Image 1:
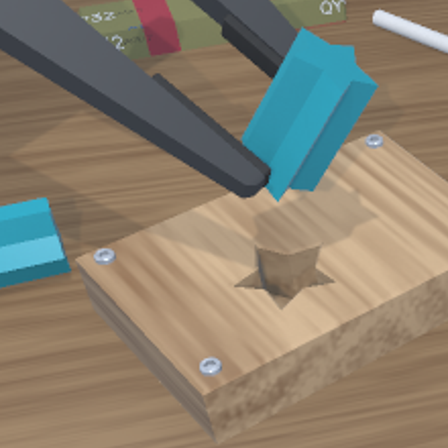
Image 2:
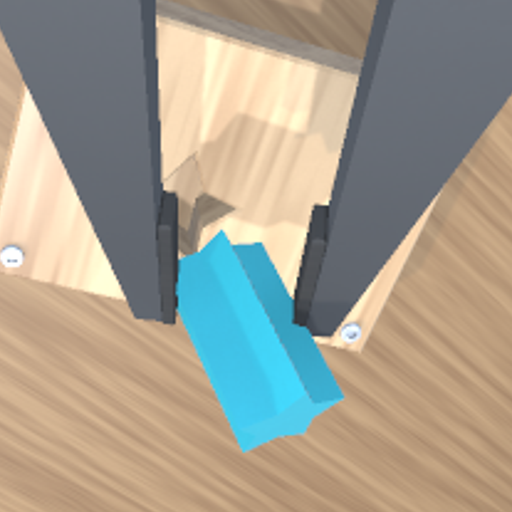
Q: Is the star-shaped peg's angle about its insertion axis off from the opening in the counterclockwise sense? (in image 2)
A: Yes.
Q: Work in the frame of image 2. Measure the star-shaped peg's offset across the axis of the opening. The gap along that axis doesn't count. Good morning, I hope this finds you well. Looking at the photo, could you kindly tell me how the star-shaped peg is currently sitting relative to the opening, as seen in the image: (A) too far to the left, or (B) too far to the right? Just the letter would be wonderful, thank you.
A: B
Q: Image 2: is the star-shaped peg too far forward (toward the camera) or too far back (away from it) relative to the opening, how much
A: too far forward, 1.4 mm
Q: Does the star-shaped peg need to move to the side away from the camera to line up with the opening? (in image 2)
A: Yes
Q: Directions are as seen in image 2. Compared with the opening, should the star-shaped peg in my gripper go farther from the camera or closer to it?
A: It should go farther from the camera.
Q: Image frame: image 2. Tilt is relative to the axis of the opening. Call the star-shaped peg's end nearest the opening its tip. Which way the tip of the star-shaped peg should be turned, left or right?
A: It should be turned to the right.
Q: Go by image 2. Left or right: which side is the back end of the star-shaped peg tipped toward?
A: Right
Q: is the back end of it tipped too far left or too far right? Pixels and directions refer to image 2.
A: right
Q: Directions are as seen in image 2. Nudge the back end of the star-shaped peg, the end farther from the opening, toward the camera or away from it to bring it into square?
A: Toward the camera
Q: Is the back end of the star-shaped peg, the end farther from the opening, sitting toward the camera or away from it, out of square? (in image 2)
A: Away from it
